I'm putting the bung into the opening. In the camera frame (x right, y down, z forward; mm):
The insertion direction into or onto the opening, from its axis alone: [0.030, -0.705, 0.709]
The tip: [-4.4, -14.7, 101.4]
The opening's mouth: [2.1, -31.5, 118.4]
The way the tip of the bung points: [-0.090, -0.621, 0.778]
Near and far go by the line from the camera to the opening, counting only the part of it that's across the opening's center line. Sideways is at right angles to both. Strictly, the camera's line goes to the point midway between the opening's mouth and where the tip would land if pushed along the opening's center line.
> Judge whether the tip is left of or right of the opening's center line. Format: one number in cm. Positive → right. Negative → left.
-0.58
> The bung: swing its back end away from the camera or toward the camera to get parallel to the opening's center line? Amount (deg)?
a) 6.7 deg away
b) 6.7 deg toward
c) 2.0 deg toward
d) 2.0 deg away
a
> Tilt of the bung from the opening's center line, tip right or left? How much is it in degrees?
Left, 6.5 deg
